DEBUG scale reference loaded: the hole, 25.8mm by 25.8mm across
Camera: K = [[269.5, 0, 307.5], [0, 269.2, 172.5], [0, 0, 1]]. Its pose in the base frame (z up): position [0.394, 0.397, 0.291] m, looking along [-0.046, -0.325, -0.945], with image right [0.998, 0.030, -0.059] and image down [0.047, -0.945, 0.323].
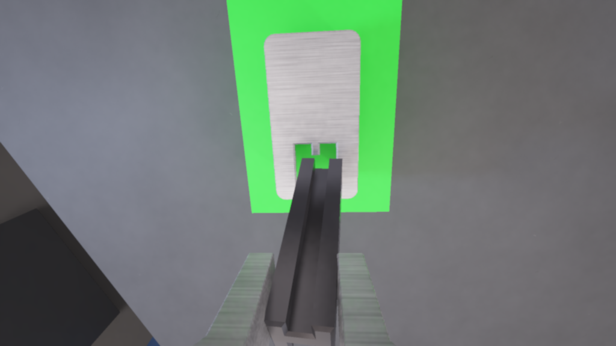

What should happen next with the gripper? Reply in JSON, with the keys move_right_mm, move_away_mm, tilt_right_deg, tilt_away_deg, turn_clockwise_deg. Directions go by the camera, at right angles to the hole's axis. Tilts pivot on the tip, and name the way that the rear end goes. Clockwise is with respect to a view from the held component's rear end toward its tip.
{"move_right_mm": -4.5, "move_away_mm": -1.0, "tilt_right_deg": 3, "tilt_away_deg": -21, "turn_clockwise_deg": 0}

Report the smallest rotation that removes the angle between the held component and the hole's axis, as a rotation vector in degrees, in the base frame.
[-21, 4, 0]

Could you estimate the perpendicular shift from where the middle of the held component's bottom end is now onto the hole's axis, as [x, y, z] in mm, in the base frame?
[-4.5, 1.1, 0.0]

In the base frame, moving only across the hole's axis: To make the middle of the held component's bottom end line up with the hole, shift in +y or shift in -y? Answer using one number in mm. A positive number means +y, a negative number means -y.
+1

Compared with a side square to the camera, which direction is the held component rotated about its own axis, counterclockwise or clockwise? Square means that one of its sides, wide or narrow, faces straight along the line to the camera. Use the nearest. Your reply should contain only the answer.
counterclockwise

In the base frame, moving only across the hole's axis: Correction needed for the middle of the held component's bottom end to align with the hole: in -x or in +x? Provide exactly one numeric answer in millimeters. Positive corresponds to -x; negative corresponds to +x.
+4

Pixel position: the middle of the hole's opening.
(315, 164)

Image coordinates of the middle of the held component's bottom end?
(322, 172)

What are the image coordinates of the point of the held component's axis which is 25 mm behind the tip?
(318, 203)

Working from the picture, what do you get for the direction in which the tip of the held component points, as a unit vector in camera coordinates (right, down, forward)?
[0.13, -0.64, 0.76]

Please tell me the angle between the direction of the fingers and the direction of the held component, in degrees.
22°

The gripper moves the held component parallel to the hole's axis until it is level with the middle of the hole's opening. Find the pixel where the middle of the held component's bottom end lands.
(323, 166)
